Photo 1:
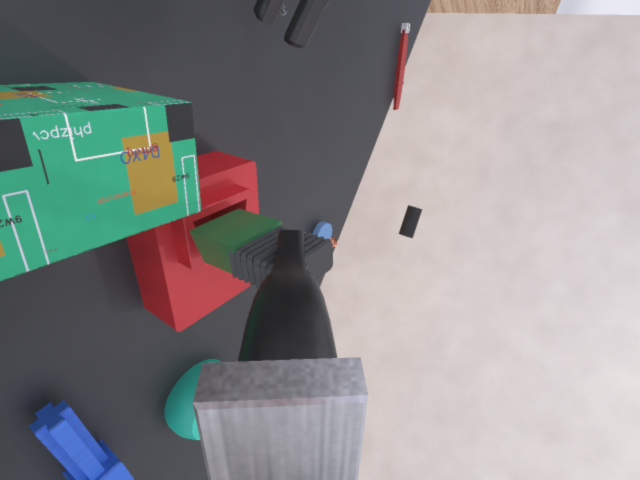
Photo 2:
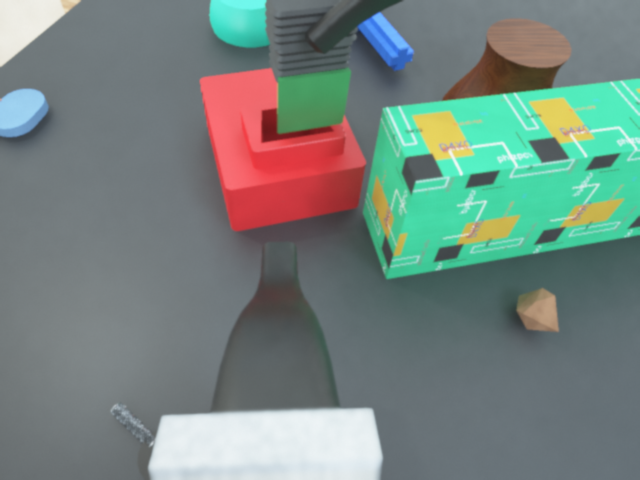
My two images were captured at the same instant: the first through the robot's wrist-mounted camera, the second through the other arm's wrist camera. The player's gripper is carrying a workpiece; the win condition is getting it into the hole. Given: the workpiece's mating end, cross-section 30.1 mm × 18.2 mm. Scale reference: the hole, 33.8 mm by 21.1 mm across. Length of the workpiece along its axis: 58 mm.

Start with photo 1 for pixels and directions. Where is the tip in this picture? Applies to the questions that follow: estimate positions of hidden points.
x=217, y=235
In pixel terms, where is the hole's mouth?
x=223, y=228
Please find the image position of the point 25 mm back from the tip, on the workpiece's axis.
x=253, y=248
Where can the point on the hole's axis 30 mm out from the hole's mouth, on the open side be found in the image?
x=267, y=247
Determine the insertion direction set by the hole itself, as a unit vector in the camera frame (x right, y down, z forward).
[-0.81, -0.30, 0.51]
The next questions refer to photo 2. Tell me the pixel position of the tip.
x=305, y=114
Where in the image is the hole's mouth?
x=292, y=121
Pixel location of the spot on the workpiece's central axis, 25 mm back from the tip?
x=308, y=70
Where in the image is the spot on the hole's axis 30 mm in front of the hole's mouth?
x=292, y=64
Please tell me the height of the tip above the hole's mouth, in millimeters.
2.2
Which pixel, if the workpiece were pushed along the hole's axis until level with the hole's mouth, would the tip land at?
x=305, y=118
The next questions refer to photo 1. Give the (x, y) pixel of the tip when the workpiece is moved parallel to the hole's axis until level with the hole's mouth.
x=214, y=234
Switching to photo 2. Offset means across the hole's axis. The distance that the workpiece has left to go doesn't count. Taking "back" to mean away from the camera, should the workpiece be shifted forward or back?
forward
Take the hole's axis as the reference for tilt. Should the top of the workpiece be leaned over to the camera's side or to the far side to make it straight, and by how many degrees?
To the far side, 5 degrees.
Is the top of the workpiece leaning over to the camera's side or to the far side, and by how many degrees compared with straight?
To the camera's side, 5 degrees.
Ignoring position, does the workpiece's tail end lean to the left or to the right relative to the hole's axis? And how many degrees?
1 degree right
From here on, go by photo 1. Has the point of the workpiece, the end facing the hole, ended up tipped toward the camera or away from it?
Away from it
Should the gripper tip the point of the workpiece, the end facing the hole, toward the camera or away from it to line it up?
Toward the camera
